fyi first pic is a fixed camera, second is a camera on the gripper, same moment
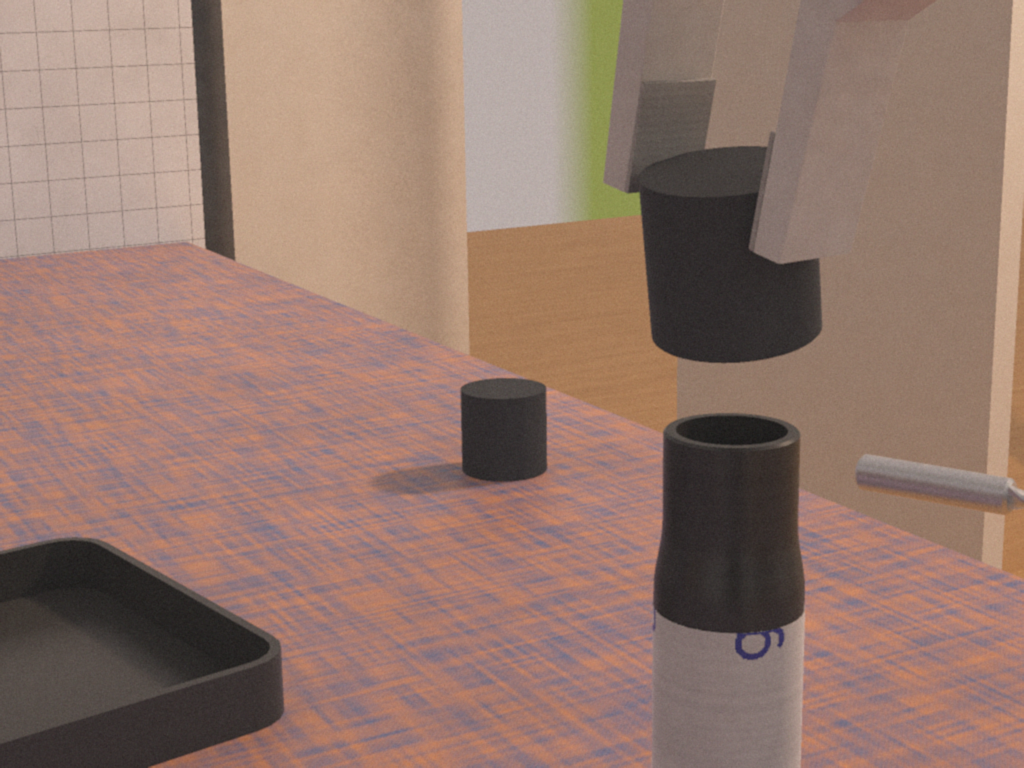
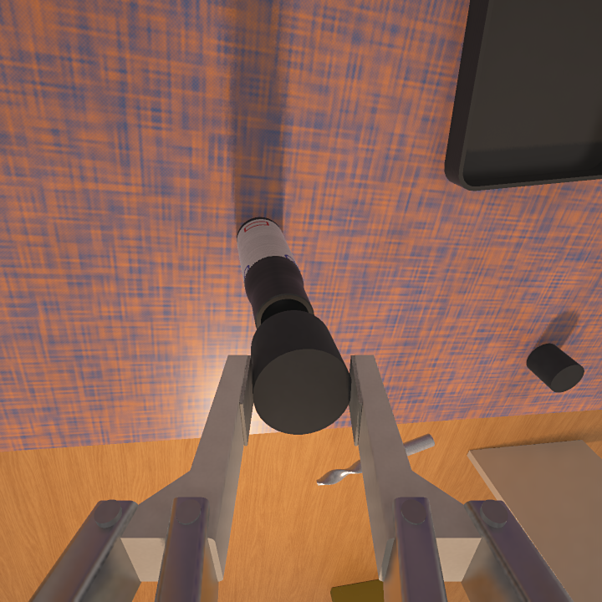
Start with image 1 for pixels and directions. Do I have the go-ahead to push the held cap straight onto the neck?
No. Swing the held cap's back end 4° right and 9° farther from the camera, pivoting on its leading end. Then push it straight on.
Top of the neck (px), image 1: (731, 429)
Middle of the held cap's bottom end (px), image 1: (736, 331)
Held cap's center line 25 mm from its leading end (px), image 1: (727, 193)
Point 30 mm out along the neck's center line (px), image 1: (734, 262)
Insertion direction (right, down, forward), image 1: [0.02, 0.97, 0.24]
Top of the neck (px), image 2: (285, 320)
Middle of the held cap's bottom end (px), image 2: (291, 347)
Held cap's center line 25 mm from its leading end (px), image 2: (301, 386)
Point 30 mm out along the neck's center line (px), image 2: (300, 368)
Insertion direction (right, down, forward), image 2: [-0.21, -0.50, 0.84]
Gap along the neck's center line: 18.0 mm
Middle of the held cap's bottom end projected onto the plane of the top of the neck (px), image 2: (283, 320)
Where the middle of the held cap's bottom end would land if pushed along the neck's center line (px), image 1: (734, 430)
